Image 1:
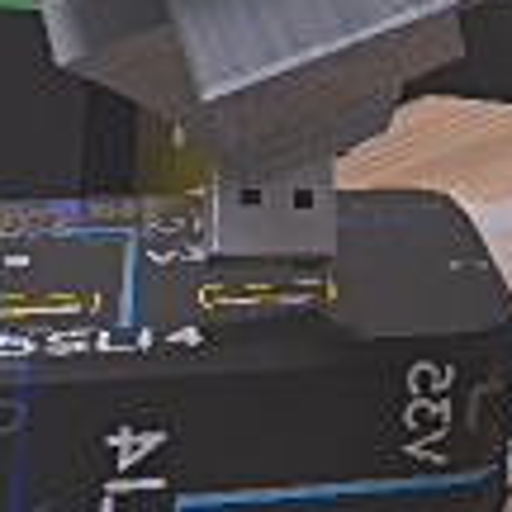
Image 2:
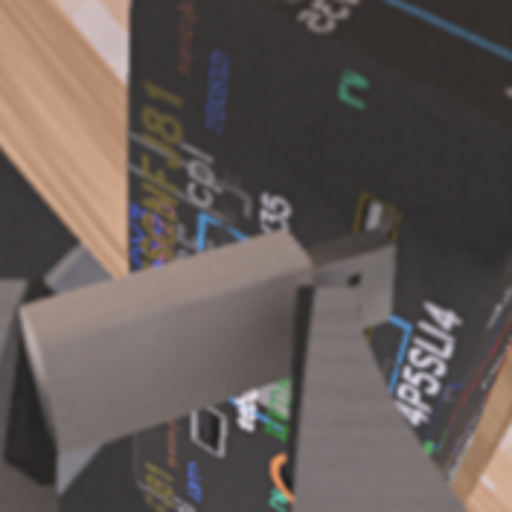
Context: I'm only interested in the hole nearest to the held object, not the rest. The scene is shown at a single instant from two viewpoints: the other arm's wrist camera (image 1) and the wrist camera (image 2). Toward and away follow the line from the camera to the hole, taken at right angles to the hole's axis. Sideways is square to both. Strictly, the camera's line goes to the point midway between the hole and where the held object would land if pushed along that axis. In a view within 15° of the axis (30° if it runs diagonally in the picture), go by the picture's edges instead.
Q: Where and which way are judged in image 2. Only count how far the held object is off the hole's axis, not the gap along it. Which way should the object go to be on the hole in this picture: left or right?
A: left
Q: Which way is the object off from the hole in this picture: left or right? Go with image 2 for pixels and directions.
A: right
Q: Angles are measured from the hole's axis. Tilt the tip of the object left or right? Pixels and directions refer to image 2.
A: Left
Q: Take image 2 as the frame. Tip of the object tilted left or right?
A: Right
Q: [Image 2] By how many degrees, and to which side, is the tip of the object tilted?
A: 30.8° to the right
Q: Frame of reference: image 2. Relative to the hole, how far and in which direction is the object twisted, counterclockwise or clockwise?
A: It's twisted 12.3° counterclockwise.
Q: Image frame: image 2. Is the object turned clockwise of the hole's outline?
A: No.
